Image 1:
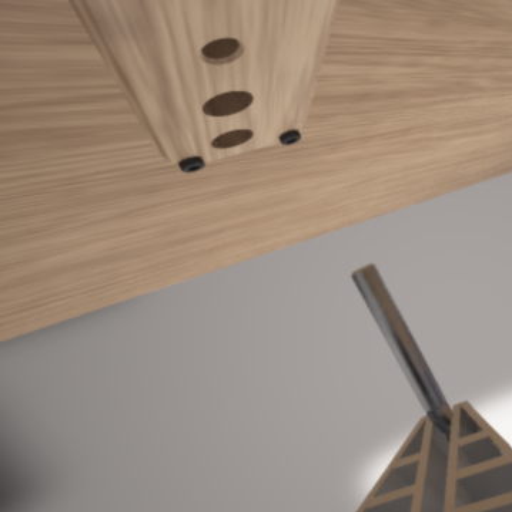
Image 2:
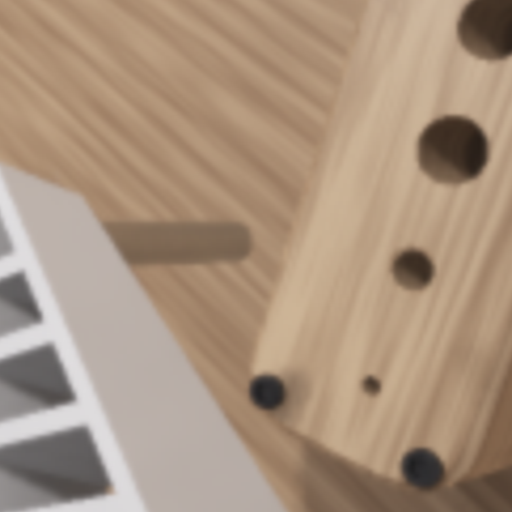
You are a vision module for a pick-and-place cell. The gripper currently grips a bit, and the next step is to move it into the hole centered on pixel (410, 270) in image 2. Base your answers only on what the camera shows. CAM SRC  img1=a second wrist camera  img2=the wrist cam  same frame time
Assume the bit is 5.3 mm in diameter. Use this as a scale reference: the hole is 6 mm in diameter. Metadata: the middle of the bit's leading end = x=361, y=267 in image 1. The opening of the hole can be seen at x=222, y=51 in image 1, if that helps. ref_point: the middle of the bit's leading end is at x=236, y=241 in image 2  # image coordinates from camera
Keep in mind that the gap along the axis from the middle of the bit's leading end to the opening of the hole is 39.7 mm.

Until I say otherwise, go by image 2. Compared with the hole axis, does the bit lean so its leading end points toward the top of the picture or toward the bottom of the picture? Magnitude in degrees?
Up, 1°
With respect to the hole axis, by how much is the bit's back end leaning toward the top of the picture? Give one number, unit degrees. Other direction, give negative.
-1
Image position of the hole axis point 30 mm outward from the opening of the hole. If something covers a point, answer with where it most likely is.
x=311, y=274
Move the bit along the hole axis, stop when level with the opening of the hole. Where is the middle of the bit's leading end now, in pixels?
x=376, y=241
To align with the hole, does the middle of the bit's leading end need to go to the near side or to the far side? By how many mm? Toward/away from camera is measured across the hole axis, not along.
Near side, 4.8 mm
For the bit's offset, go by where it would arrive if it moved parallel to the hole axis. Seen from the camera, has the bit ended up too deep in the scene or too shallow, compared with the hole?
Too deep
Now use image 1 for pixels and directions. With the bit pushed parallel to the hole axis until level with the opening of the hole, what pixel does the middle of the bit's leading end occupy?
x=259, y=53
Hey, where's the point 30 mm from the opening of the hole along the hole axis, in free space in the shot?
x=310, y=229
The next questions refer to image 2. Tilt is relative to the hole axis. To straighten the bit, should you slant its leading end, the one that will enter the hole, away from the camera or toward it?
away
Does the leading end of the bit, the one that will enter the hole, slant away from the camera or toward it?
toward
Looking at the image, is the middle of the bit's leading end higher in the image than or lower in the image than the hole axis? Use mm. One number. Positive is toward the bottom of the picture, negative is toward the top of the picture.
-4.4
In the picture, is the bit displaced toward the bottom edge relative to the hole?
No
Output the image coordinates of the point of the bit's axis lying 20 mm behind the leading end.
x=138, y=243
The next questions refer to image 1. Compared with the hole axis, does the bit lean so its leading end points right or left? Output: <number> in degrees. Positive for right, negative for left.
-3
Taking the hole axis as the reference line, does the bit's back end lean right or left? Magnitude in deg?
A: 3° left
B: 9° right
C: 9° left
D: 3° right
D
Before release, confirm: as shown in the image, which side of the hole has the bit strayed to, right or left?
Right
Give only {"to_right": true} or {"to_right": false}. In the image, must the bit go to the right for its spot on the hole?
{"to_right": false}
